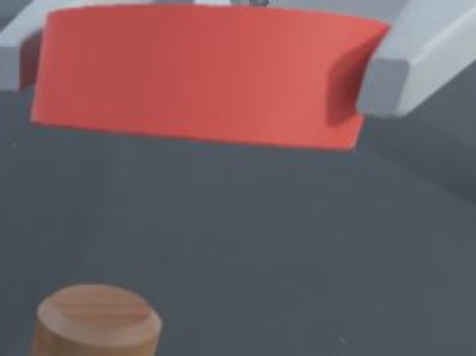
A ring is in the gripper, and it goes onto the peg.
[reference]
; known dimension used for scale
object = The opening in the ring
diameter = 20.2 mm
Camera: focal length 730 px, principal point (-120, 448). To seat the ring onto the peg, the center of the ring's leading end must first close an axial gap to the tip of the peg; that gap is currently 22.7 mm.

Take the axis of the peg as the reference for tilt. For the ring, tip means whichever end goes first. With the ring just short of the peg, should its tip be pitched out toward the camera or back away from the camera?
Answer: Back away from the camera
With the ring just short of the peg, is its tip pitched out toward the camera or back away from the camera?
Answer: Out toward the camera
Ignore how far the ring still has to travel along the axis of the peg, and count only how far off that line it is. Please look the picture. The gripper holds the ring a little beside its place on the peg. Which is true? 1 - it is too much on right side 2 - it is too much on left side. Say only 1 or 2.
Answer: 1
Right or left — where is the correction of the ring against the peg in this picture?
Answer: Left
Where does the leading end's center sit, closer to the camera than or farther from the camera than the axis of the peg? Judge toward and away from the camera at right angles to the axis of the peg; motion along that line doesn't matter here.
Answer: Farther
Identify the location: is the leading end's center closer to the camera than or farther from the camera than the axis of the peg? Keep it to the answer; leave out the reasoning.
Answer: Farther
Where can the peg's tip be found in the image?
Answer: (101, 304)
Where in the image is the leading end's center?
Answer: (182, 134)
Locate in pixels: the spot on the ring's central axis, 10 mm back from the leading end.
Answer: (200, 56)
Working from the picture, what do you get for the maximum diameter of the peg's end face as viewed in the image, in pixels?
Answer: 99 px
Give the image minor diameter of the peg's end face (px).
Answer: 42 px
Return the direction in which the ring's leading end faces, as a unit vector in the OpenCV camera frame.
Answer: [-0.07, 0.90, 0.44]
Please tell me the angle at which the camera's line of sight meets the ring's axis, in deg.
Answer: 89 degrees
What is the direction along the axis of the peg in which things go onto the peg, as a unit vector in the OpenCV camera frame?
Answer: [0.00, 0.79, 0.61]
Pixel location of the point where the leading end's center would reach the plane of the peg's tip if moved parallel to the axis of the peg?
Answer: (147, 279)
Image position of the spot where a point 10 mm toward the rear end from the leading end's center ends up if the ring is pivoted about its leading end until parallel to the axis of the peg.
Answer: (200, 57)
